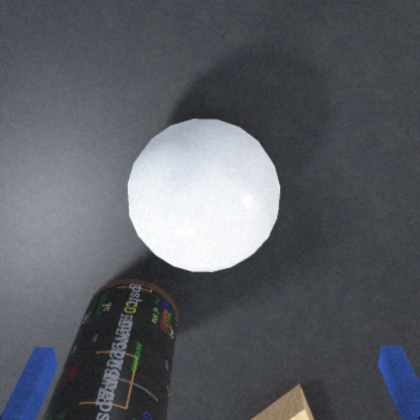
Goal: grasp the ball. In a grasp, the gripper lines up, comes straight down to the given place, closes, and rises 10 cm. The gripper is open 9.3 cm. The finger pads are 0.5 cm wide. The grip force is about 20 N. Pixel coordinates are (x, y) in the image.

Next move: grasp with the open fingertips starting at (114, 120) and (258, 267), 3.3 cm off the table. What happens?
It's held firmly, and lifts cleanly.
